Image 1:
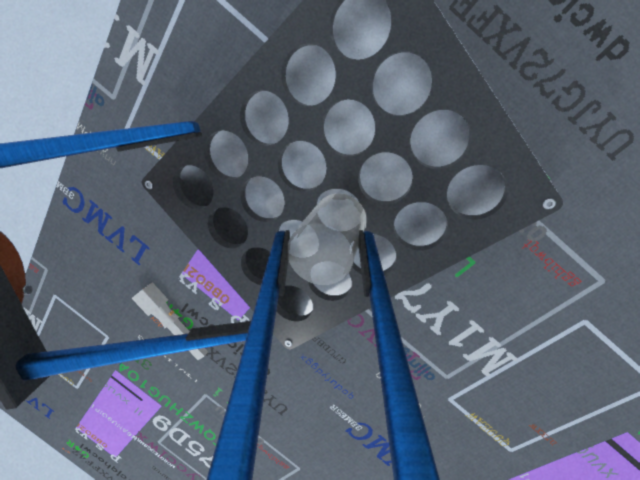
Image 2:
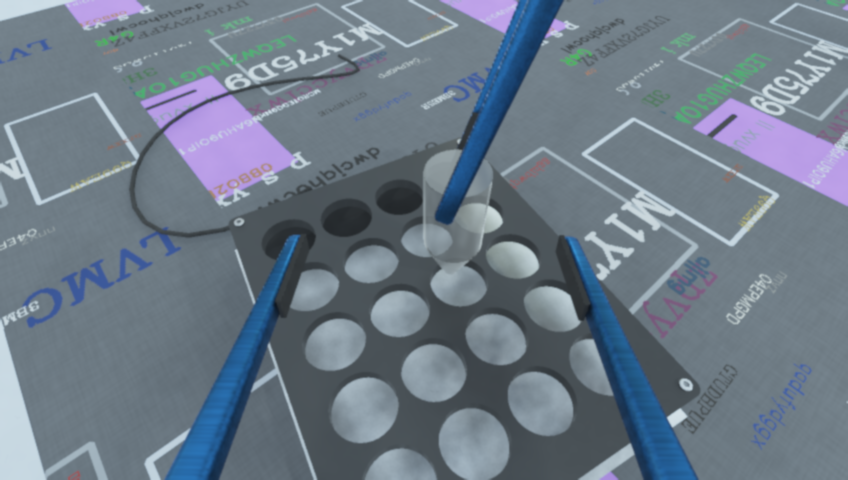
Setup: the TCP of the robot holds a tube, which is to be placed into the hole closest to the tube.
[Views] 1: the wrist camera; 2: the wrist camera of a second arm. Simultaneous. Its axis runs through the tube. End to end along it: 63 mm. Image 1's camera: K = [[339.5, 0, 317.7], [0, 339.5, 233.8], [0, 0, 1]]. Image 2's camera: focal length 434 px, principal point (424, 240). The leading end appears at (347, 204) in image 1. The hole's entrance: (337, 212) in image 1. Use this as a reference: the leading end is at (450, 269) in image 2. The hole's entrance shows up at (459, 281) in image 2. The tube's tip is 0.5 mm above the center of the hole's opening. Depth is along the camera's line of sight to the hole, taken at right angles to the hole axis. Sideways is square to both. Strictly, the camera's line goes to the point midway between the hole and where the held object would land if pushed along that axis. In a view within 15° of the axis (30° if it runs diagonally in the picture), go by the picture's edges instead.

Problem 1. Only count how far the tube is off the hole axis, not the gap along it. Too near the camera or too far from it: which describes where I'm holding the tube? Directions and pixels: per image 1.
Too near the camera.
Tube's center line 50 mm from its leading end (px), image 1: (327, 241)
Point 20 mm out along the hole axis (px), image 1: (329, 225)
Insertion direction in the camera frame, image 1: [0.25, -0.38, 0.89]
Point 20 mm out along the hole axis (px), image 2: (462, 256)
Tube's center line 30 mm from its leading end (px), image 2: (453, 229)
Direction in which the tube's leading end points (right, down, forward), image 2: [0.00, 0.62, 0.78]
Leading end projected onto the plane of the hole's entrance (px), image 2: (450, 269)
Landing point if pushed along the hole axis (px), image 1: (348, 204)
